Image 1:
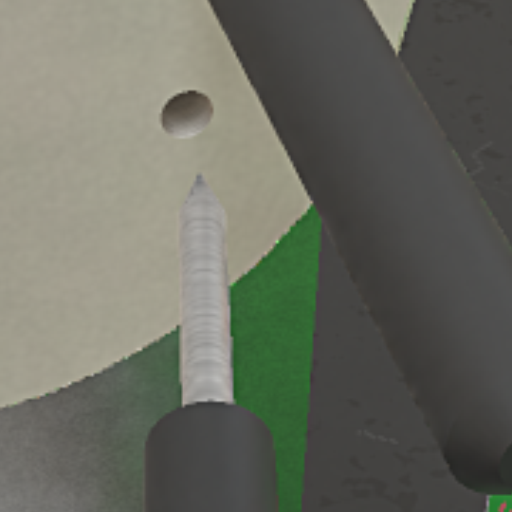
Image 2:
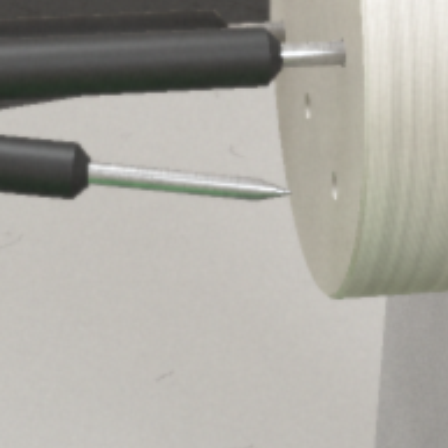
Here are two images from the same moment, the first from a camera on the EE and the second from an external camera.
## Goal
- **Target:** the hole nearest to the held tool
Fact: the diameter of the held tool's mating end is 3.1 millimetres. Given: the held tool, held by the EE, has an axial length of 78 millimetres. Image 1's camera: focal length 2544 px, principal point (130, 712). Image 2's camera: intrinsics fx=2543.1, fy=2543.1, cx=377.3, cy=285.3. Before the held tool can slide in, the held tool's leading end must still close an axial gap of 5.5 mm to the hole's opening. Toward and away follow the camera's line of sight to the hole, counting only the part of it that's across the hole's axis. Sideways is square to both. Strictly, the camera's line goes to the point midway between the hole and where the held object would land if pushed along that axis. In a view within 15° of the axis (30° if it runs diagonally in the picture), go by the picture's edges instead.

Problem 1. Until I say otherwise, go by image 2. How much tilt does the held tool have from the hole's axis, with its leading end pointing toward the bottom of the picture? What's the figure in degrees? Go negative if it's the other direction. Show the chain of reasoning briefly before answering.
Leading end at (291, 193)
30 mm back along its center line: (61, 169)
If it were straight, that would be at (60, 206)
The difference has a component of 37.0 px toward the top of the picture
At about 7.78 px/mm, that's 37.0 / 7.78 = 4.8 mm
Its back end leans asin(4.8 / 30) = 9° that way, so its leading end points toward the bottom of the picture
So: +9

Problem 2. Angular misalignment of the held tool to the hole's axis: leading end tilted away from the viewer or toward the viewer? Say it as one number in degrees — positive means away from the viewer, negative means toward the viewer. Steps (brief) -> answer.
If it were straight, the held tool would be seen about 80° from end-on
It's seen about 92° from end-on
Its back end leans 92 - 80 = 12° away from the viewer, so its leading end points toward the viewer
So: -12

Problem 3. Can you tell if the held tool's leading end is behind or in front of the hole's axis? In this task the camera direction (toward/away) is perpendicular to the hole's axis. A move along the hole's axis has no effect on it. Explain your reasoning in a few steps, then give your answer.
Image 2: leading end at (291, 193), hole at (334, 185)
Image 1: leading end at (200, 176), hole at (186, 114)
Let g be the gap along the axis, d the offset away from image 2's camera, and s the offset downward in image 2
s ≈ 0.6 mm
In image 2 it looks 5.6 mm out along the axis: 0.98 g + 0.18 d = 5.6
In image 1 it looks -1.0 mm across the axis (right is positive): -0.98 d + 0.2 s = -1.0
Solving: g = 5.5 mm, d = 1.1 mm
So: Behind

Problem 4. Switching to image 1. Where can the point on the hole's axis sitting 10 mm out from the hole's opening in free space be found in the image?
(227, 200)

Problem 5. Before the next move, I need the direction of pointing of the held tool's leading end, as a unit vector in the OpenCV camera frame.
[0.00, -0.71, 0.70]

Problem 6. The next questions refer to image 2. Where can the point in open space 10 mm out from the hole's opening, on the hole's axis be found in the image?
(258, 190)

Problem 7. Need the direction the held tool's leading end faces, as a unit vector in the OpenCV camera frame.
[1.00, 0.10, 0.01]

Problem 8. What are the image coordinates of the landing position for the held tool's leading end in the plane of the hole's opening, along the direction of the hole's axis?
(333, 190)

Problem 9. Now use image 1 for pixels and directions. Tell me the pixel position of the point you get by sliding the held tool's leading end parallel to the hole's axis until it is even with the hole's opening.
(178, 130)

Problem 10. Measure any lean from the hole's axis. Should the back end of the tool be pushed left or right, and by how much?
Right, 13°

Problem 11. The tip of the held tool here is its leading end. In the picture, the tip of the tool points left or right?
right
